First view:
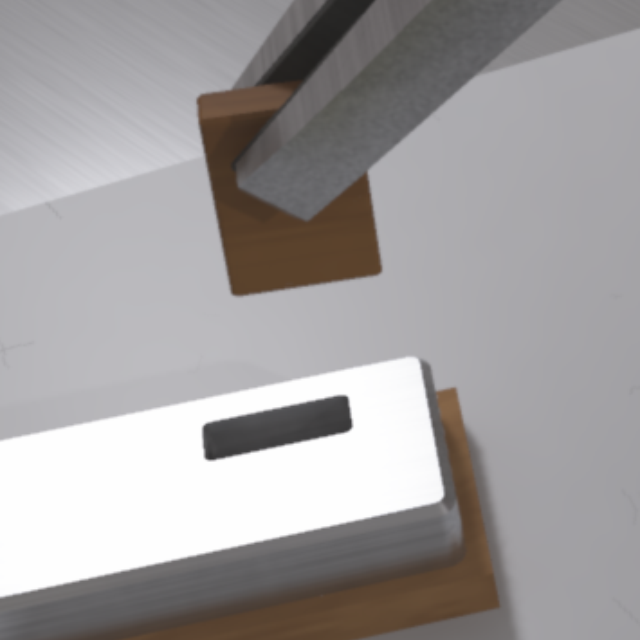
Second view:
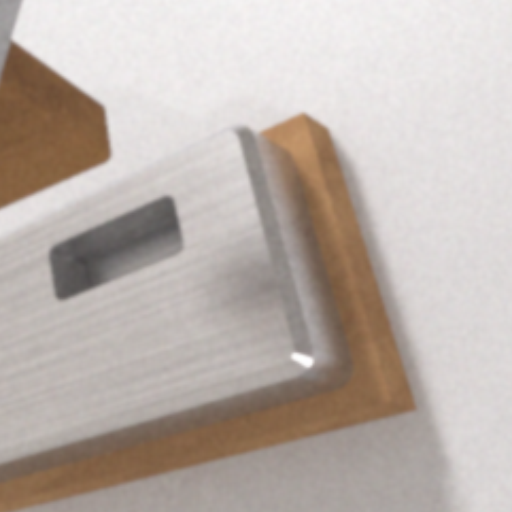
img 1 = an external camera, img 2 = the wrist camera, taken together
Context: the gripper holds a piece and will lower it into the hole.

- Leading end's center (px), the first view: [306, 273]
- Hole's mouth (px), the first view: [277, 427]
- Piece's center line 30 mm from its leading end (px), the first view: [282, 133]
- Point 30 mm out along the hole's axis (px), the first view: [245, 310]
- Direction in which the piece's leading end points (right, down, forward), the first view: [0.01, 0.82, 0.57]
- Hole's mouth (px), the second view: [112, 249]
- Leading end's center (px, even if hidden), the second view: [36, 167]
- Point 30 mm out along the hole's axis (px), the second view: [1, 207]
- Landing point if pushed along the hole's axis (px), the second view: [169, 223]
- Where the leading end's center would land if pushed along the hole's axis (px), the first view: [341, 412]
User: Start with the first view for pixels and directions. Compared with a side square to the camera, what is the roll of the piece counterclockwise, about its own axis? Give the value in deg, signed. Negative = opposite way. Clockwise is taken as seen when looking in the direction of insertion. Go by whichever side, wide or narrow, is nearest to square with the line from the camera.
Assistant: -1
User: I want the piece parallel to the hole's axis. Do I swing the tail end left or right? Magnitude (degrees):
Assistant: Left, 4°
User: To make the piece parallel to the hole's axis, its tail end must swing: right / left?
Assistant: Left
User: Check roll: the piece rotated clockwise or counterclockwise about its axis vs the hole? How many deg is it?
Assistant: 0°
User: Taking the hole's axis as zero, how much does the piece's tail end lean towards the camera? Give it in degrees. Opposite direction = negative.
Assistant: -5
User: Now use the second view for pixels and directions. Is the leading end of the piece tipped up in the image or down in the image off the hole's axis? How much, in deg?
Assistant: Down, 6°
